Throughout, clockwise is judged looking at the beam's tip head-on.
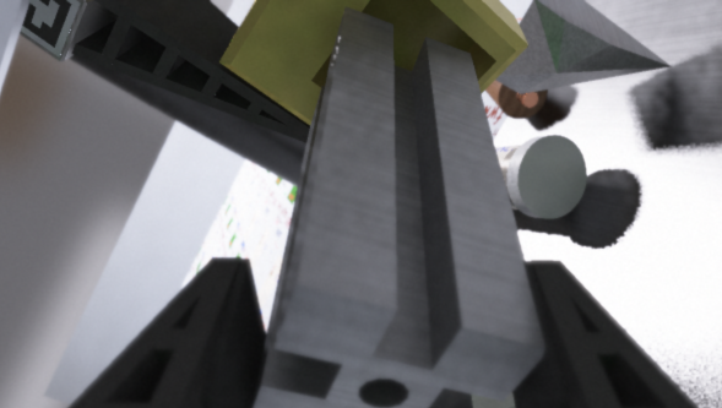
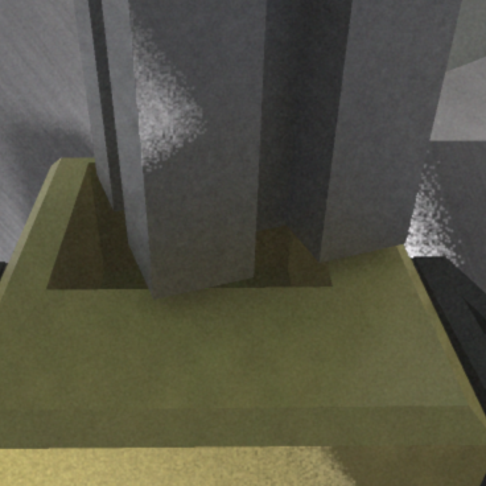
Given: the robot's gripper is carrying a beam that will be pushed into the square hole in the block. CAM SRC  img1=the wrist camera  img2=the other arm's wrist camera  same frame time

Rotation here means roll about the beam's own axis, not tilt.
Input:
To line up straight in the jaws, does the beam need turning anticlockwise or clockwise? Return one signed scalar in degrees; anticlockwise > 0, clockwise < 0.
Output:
-20
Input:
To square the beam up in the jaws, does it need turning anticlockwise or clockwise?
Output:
clockwise
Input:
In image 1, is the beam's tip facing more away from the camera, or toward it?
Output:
away
